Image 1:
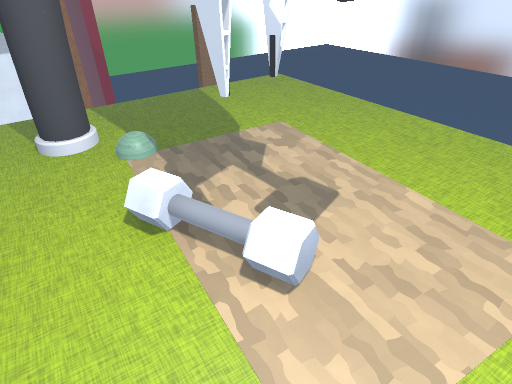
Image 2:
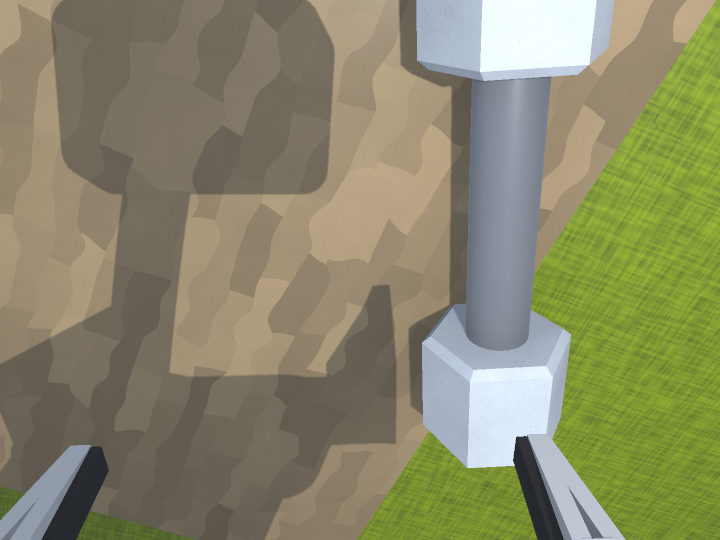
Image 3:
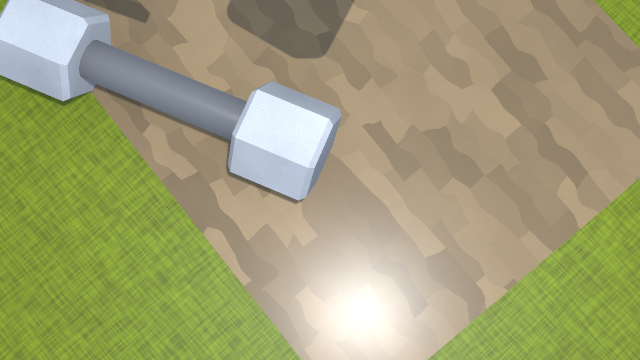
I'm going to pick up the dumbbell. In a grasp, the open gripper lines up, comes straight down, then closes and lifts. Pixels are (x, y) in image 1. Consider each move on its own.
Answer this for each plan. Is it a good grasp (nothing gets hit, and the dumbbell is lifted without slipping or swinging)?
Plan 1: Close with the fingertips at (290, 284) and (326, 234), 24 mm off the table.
No
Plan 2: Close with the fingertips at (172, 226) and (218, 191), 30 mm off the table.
No
